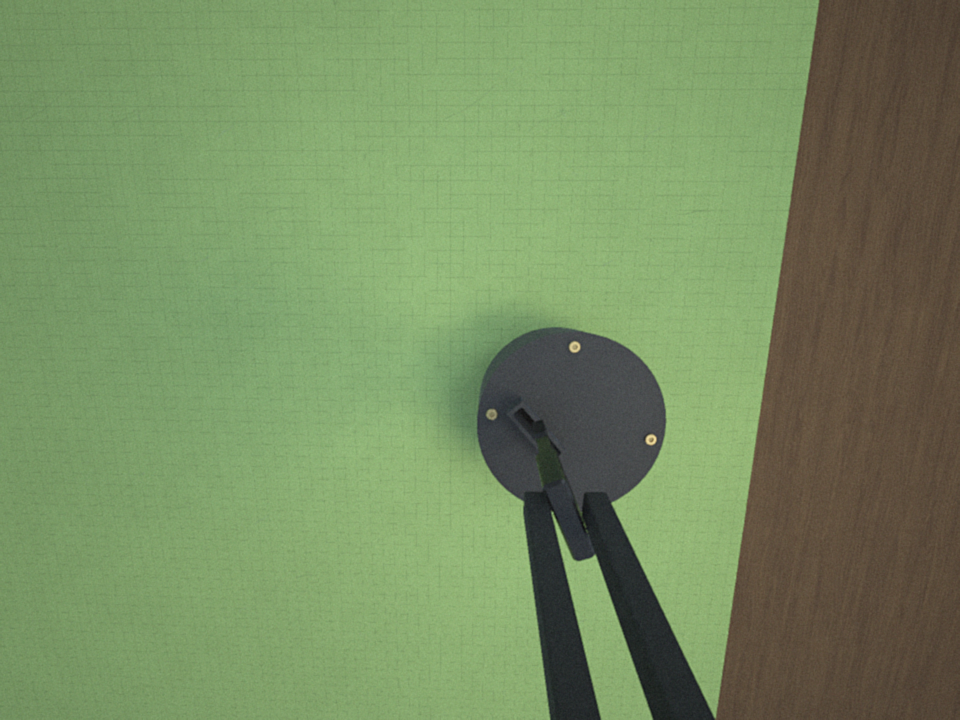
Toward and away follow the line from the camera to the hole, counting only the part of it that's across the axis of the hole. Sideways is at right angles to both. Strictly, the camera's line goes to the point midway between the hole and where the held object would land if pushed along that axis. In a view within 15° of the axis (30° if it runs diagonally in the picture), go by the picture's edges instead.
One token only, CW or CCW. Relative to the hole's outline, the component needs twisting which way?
CCW
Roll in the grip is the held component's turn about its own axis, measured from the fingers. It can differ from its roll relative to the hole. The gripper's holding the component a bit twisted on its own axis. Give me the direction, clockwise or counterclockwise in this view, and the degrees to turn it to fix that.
Clockwise, 22.4°
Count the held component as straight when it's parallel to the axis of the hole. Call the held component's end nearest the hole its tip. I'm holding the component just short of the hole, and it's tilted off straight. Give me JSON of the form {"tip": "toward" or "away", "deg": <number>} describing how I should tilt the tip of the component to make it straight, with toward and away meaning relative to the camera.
{"tip": "away", "deg": 9.6}
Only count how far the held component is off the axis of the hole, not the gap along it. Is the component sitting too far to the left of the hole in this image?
No
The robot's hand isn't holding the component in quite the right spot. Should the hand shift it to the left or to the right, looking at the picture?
It should shift it to the left.
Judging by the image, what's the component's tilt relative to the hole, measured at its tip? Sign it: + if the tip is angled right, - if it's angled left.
3.9°
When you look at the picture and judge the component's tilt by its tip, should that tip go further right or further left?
The tip should go further left.
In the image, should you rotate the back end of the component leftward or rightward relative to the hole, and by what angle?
Rightward, 3.9°
